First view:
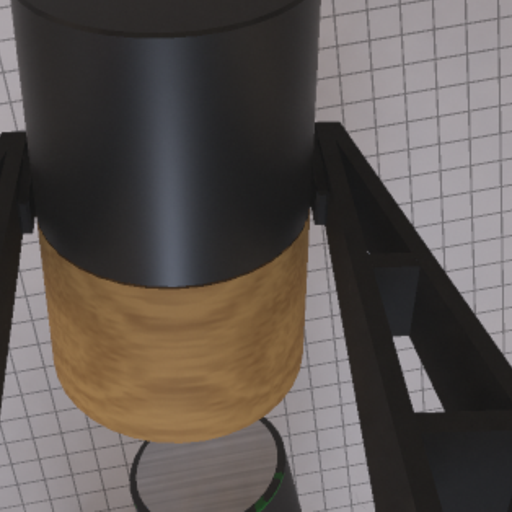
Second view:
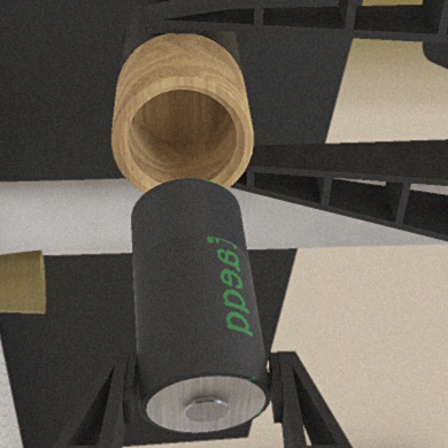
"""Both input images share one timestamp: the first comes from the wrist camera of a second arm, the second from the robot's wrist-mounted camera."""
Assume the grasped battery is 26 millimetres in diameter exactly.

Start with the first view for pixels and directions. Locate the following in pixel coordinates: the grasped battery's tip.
(206, 463)

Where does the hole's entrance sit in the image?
(178, 343)

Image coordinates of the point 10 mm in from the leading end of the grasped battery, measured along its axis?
(219, 505)

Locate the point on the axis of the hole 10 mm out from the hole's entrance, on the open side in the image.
(179, 391)

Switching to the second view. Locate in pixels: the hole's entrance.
(182, 144)

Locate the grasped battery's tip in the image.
(185, 216)

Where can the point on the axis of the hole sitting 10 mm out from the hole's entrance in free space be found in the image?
(183, 165)

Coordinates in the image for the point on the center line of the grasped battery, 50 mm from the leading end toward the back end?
(206, 406)

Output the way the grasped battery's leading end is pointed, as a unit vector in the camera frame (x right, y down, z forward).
[-0.10, -0.82, 0.57]

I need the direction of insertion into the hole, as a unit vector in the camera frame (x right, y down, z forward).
[-0.04, -0.68, 0.73]

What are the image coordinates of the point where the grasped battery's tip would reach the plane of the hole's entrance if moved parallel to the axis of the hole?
(183, 157)

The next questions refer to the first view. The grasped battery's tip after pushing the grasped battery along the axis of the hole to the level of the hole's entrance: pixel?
(204, 343)

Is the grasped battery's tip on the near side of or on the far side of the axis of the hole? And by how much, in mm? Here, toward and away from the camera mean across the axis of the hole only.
Near side, 0.1 mm

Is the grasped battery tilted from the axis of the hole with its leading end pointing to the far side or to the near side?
Far side

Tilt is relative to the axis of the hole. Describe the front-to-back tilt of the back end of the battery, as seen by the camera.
Leaning toward the camera

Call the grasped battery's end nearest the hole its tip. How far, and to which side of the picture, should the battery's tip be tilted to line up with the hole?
12° to the right

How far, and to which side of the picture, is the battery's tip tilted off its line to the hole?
12° to the left

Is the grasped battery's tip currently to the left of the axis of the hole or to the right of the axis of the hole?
Right

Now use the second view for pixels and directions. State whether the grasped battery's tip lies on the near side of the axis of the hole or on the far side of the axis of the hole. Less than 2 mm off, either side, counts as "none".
Far side
